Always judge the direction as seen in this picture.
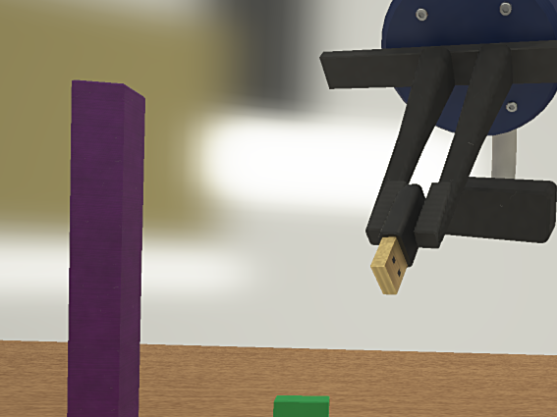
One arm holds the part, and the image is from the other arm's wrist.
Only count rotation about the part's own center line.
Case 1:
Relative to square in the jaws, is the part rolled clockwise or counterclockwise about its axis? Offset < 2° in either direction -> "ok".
Counterclockwise
